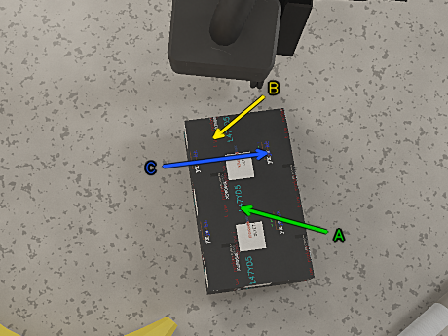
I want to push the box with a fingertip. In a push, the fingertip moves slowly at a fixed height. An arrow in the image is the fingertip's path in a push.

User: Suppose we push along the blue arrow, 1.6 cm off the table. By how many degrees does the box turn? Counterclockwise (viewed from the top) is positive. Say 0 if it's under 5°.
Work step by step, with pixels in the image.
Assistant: The push goes from (164, 166) to (265, 153).
In the image, it goes mostly right.
The center of mass is at (245, 201).
The push's line passes above the center of mass.
Pushing right, above the center of mass, turns it clockwise.
Answer: -40
